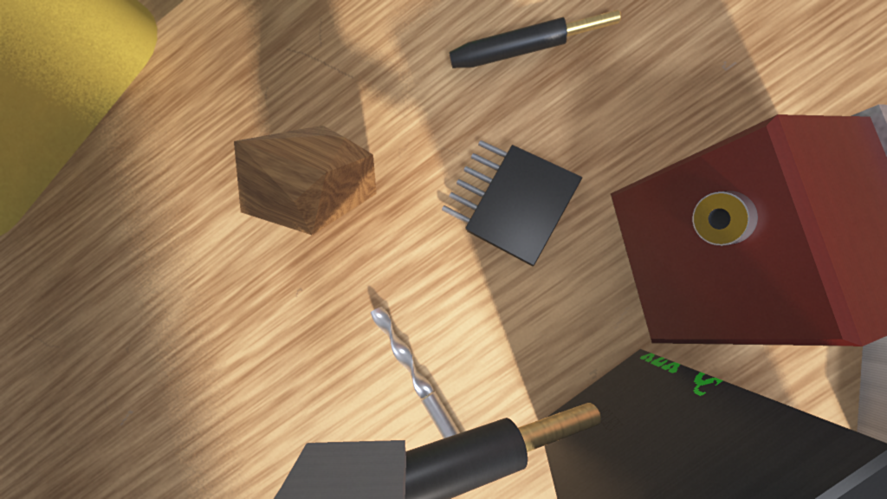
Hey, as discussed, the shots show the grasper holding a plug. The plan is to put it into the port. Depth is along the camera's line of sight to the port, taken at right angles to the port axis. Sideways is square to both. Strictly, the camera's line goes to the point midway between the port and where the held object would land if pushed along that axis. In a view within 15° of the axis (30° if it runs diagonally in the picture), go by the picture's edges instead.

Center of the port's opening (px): (719, 218)
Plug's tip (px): (595, 412)
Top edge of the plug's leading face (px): (592, 405)
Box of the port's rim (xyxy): [708, 208, 730, 229]
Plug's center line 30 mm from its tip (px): (449, 466)
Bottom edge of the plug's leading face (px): (597, 420)
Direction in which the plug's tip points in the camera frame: [0.92, -0.12, 0.37]
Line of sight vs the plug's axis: 53 deg
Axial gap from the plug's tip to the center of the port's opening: 29.8 mm
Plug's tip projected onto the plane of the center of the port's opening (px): (700, 374)
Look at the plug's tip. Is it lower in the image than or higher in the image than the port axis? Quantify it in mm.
Lower, 28.8 mm
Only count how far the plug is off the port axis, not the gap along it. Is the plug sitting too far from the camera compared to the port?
Yes
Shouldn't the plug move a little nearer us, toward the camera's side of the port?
Yes
